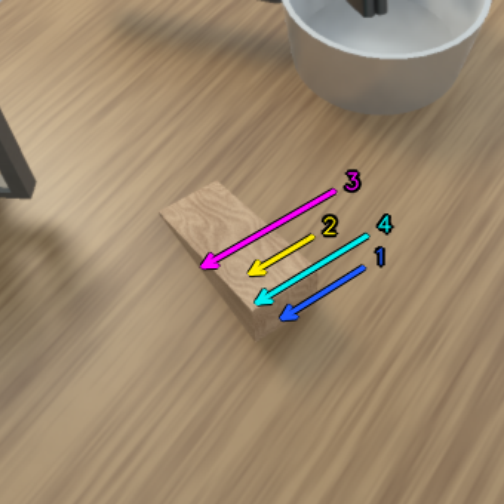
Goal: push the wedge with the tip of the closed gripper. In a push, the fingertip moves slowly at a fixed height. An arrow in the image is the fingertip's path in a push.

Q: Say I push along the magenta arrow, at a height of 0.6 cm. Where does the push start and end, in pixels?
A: From (333, 191) to (203, 266)

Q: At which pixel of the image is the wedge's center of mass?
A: (247, 264)

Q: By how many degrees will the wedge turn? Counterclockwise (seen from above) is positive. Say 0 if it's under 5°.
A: 46
